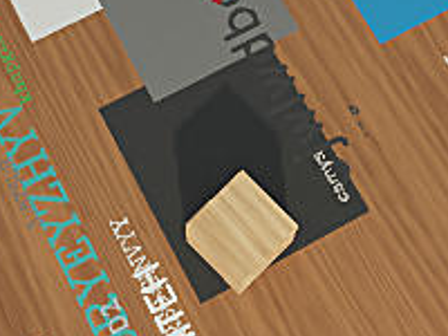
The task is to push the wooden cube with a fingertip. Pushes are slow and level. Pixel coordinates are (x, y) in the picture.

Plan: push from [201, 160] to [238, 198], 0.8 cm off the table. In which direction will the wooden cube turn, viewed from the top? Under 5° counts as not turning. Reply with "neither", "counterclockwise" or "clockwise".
clockwise
